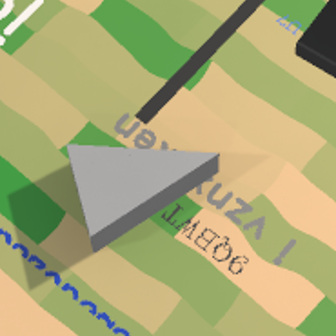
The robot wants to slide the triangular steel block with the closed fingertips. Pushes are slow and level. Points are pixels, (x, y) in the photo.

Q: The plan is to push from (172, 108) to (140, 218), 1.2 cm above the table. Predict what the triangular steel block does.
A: It slides, and turns clockwise by about 65° (seen from above).
